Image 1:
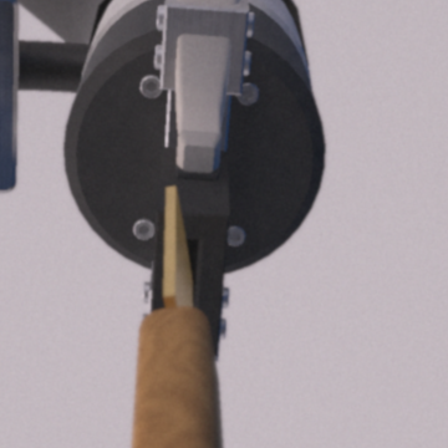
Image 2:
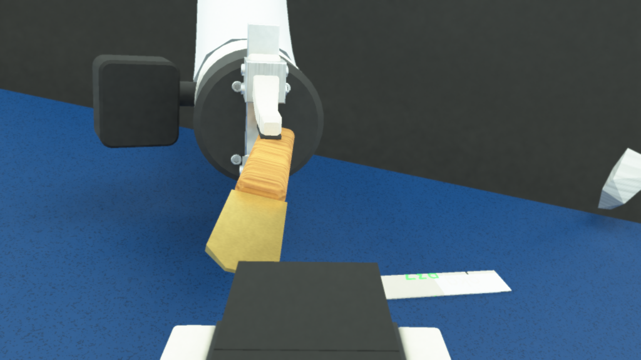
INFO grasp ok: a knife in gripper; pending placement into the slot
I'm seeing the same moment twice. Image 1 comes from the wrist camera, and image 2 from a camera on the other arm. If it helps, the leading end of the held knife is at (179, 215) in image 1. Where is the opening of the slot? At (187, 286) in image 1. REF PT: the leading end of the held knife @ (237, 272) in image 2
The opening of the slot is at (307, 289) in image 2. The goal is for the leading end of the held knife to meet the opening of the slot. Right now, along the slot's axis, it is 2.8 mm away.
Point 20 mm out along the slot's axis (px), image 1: (185, 338)
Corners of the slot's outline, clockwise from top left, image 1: (183, 240), (198, 241), (192, 330), (177, 330)
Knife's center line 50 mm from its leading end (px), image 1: (179, 356)
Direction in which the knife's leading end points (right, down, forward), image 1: [-0.03, -0.47, 0.88]
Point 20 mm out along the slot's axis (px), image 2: (308, 248)
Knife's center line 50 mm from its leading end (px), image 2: (259, 196)
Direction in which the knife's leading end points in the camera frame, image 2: [0.01, 0.28, -0.96]
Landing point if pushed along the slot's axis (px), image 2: (236, 278)
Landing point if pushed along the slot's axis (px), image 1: (179, 209)
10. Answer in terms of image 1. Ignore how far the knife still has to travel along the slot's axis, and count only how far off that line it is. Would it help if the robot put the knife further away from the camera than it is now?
Yes
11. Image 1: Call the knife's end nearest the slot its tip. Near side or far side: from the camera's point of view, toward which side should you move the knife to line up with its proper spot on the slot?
Far side
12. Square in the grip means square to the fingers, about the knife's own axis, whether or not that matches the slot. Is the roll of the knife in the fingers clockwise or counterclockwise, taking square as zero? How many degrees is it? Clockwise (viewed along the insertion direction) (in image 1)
Counterclockwise, 11°
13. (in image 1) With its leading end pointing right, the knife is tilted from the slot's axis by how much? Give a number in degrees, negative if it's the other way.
-1
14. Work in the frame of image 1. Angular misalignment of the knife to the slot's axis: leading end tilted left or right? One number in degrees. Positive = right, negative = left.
-1
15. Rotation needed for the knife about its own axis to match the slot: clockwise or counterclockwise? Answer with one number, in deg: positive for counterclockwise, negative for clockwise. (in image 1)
-13
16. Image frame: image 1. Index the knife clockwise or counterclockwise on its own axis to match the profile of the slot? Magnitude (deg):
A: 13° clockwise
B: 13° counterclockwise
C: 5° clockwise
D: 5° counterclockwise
A
